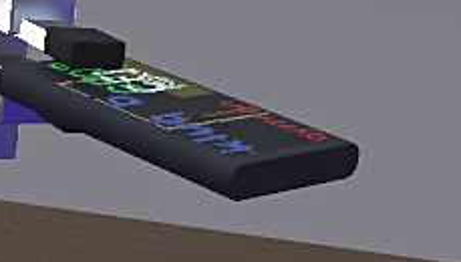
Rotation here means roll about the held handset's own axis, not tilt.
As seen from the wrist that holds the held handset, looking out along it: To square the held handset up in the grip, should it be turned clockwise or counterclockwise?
Counterclockwise
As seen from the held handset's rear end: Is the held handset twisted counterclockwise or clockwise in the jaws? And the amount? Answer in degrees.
Clockwise, 3.8 deg
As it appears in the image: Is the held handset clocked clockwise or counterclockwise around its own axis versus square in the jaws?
Counterclockwise
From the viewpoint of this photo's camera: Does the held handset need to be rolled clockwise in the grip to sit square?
Yes
